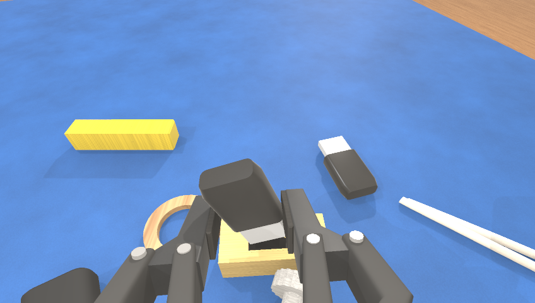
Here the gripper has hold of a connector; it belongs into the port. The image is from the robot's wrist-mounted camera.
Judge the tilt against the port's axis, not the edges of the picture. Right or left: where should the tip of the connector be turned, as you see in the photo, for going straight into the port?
left
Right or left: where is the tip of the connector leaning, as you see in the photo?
right
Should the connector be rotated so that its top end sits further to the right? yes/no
yes
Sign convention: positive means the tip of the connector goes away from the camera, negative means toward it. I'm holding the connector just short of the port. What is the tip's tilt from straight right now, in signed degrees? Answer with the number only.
2
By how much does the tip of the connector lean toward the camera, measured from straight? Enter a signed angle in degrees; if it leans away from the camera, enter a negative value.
-2°
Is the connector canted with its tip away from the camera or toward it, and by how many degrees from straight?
Tip away from the camera, 2°
